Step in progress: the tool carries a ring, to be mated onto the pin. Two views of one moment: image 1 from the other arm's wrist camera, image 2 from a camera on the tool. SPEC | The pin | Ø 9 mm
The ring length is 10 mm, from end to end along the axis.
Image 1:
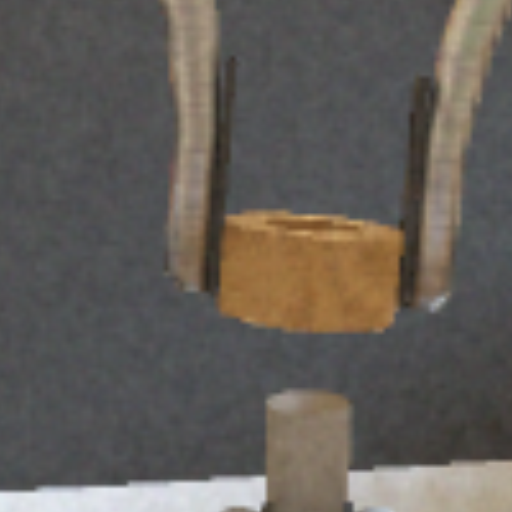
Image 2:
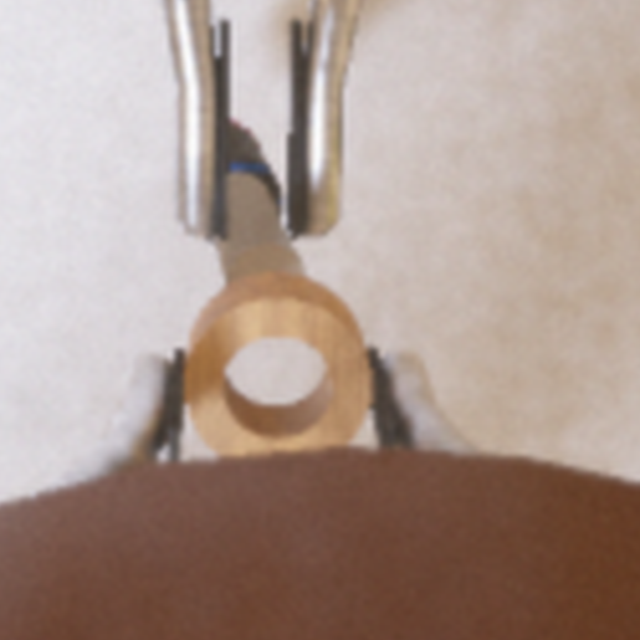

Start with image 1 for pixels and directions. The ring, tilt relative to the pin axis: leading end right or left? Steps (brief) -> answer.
Leading end at (306, 315)
10 mm back along its center line: (313, 224)
If it were straight, that would be at (306, 225)
The difference has a component of 7.4 px right
At about 9.26 px/mm, that's 7.4 / 9.26 = 0.8 mm
Its rear end leans asin(0.8 / 10) = 5° that way, so its leading end points left
So: left

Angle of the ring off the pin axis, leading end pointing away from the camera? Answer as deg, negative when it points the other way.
-3

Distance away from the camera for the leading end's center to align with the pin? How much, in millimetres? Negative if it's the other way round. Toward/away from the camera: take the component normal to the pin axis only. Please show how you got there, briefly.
Image 1: leading end at (306, 315), pin at (307, 402)
Image 2: leading end at (275, 356), pin at (267, 283)
Let g be the gap along the axis, d the offset away from image 1's camera, and s the offset to the right in image 1
s ≈ -0.2 mm
In image 1 it looks 9.4 mm out along the axis: 0.96 g + 0.27 d = 9.4
In image 2 it looks 7.7 mm out along the axis: 0.27 g + 0.89 d - 0.37 s = 7.7
Solving: g = 8.1 mm, d = 6.1 mm
So: -6.1

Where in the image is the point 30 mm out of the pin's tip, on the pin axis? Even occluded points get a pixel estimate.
(308, 121)

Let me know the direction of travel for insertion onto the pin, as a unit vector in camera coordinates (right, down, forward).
[0.00, 0.97, 0.24]

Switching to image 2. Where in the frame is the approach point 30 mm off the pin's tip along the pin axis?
(298, 360)

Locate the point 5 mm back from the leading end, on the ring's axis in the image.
(276, 372)

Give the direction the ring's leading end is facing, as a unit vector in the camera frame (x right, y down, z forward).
[-0.03, -0.23, 0.97]

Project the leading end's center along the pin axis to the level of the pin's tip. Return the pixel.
(268, 335)

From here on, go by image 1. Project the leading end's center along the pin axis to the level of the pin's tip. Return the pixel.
(305, 387)
